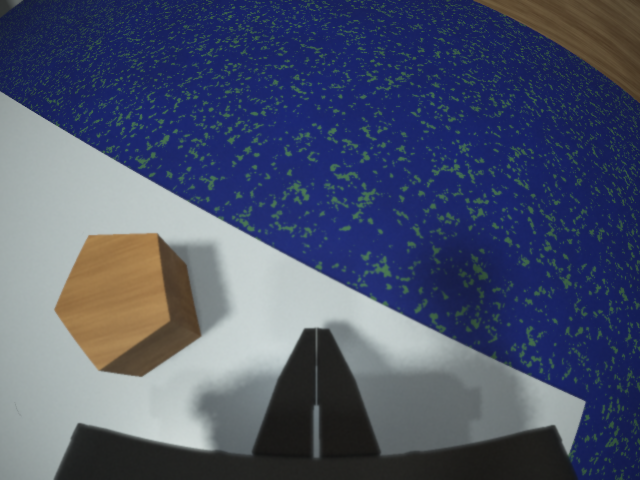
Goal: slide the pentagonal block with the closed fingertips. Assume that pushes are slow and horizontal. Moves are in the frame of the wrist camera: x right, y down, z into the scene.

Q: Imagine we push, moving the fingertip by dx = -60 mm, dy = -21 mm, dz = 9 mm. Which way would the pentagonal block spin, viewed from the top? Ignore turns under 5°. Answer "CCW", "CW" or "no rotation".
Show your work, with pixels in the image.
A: The push goes from [316, 332] to [152, 262].
In the image, it goes mostly left.
The center of mass is at [129, 303].
The push's line passes above the center of mass.
Pushing left, above the center of mass, turns it counterclockwise.
Answer: CCW

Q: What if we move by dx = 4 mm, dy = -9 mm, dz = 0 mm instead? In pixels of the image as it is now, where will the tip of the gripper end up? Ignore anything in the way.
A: [328, 305]

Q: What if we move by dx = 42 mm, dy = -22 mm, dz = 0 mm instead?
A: [448, 261]

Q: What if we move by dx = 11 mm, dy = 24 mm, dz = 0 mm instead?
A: [349, 399]

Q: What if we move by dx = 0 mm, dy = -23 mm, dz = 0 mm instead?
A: [316, 260]
